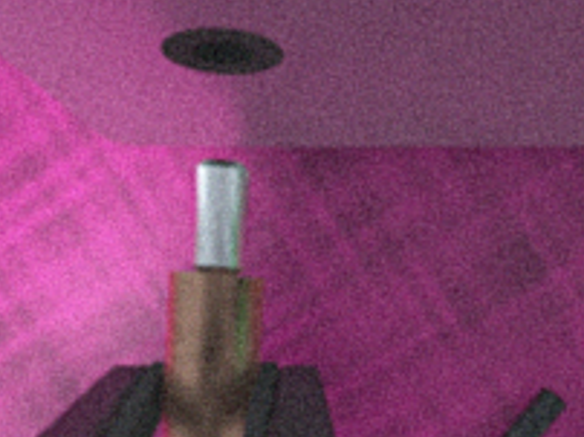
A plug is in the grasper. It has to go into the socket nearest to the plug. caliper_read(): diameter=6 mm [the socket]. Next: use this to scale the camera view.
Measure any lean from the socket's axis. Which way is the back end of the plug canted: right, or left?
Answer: It's canted left.
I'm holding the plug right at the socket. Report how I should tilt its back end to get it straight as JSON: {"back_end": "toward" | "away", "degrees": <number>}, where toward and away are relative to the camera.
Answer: {"back_end": "toward", "degrees": 3}
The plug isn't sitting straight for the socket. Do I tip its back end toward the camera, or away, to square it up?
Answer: Toward
